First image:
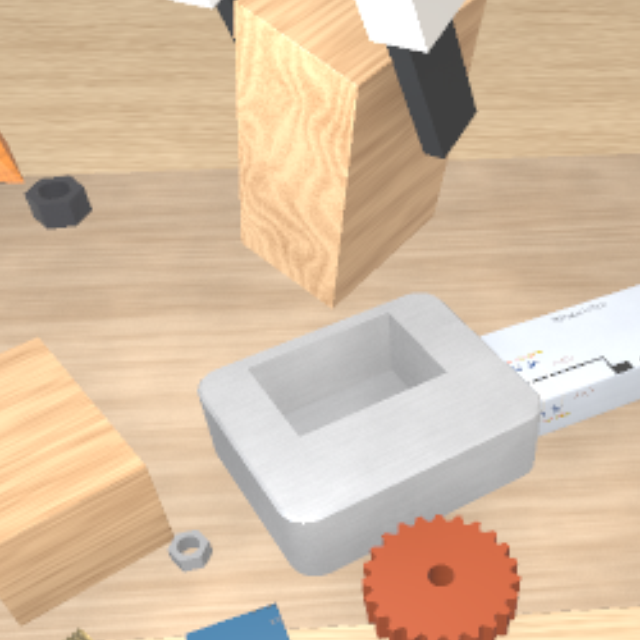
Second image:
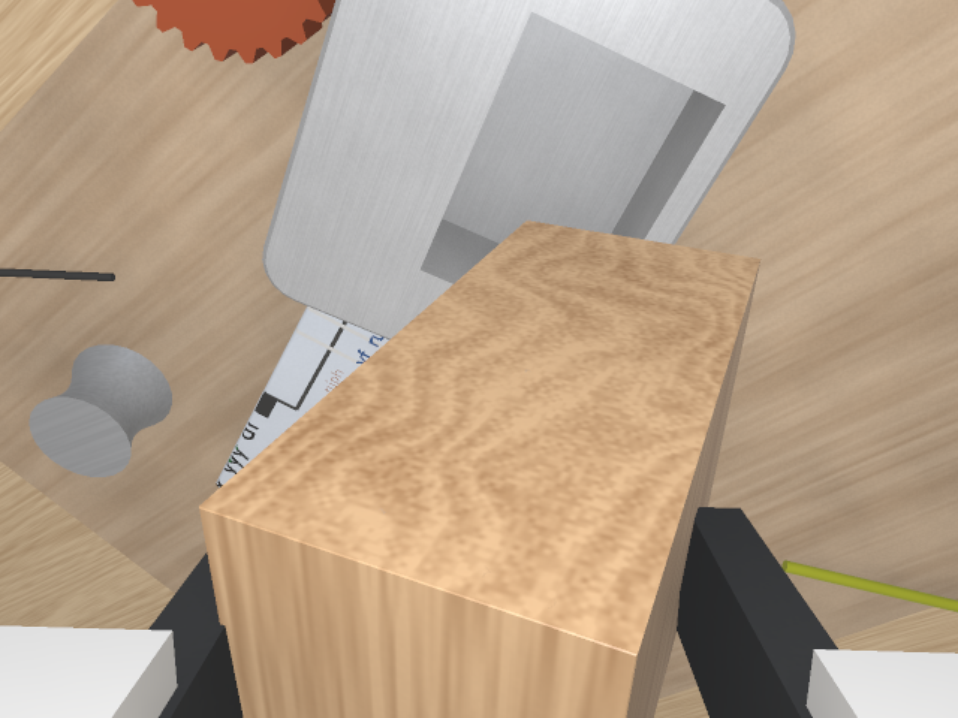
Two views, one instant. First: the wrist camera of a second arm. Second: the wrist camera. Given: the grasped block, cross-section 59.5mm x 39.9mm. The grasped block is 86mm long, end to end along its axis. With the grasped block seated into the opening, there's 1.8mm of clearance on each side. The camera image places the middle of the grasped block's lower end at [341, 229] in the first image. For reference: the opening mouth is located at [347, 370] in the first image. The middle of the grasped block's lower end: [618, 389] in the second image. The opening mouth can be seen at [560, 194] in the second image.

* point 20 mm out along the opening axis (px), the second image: [557, 232]
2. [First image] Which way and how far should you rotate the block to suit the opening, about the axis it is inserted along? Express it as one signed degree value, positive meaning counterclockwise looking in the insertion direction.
-22°
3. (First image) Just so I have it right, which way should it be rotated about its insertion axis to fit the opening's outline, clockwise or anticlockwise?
Clockwise
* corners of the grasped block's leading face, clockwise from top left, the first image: [241, 243], [348, 156], [433, 216], [332, 309]
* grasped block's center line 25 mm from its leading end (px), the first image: [347, 174]
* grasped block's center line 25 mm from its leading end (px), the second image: [579, 461]
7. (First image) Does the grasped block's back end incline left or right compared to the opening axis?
right
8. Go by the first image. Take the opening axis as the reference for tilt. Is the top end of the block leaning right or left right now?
Right
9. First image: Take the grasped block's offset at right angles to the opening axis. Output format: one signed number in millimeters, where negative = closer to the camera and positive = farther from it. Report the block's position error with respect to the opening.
23.4
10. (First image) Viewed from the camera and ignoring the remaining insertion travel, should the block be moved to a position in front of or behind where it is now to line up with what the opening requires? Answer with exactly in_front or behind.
in_front
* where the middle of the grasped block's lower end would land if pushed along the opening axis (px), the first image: [351, 330]
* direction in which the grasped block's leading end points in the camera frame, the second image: [0.39, -0.44, 0.81]
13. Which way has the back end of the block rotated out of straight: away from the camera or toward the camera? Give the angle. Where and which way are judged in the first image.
Toward the camera, 15°
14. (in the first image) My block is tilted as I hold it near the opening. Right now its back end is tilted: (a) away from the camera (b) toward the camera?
b
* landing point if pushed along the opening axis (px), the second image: [612, 276]
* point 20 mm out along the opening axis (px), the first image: [342, 328]
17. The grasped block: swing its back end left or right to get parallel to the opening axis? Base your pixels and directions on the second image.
right
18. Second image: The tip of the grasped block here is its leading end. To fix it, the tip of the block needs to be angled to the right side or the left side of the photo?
It needs to be angled to the left side.
